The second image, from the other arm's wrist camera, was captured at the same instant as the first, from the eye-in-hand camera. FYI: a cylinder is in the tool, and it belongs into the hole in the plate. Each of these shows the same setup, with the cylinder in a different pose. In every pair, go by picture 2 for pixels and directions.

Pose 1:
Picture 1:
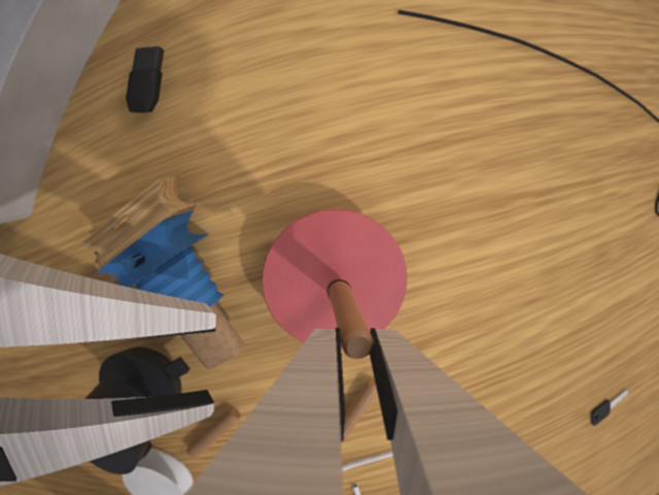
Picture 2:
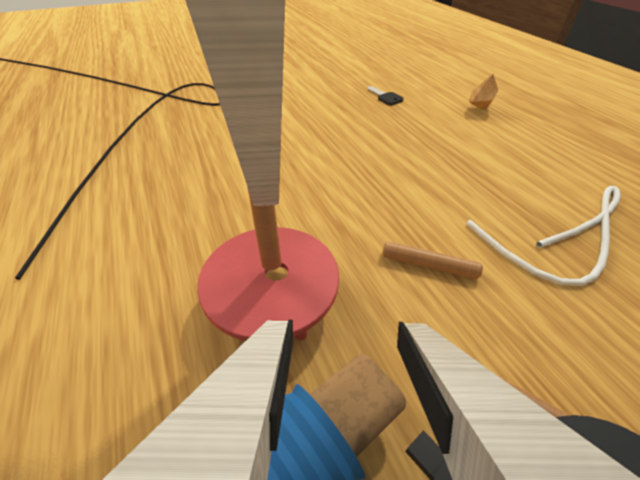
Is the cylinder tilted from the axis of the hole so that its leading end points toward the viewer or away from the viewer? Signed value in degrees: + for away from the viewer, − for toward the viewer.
-2
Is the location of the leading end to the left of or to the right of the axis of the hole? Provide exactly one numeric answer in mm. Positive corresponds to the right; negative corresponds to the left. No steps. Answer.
-1.7
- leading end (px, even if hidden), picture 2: (271, 264)

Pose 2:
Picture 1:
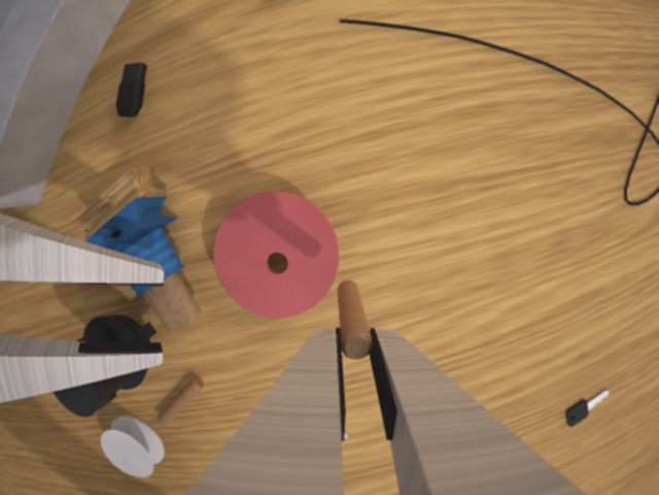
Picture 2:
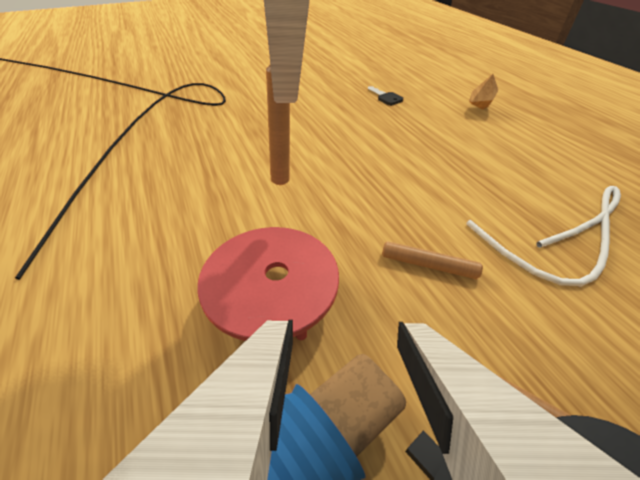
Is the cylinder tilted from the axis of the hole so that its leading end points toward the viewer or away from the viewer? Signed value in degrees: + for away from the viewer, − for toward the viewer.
-2
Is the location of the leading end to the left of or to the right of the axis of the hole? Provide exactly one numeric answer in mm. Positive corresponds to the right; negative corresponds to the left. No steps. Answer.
6.0
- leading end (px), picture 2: (280, 181)
